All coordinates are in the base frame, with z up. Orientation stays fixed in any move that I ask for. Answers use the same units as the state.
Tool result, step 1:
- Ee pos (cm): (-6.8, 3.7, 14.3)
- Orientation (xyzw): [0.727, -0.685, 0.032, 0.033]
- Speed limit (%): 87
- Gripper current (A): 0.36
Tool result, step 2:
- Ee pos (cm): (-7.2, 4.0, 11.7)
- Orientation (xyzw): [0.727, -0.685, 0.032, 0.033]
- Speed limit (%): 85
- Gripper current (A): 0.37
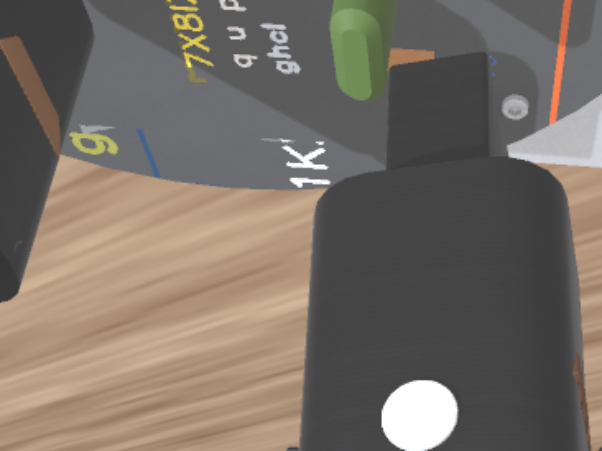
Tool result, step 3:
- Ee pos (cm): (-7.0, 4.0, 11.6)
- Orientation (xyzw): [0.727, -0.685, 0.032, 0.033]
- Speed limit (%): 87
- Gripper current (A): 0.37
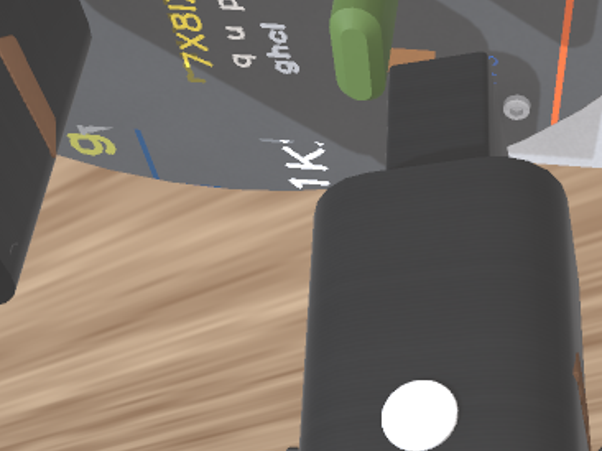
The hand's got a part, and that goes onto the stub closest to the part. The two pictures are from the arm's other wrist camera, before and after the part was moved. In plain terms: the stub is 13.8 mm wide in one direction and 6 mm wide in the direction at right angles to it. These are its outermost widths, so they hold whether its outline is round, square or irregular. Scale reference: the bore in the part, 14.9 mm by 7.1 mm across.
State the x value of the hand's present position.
-7.0 cm
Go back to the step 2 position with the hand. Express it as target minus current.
(-0.2, 0.0, 0.1)
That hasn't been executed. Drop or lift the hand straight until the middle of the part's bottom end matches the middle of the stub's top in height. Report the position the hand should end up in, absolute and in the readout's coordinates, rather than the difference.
(-7.0, 4.0, 11.0)
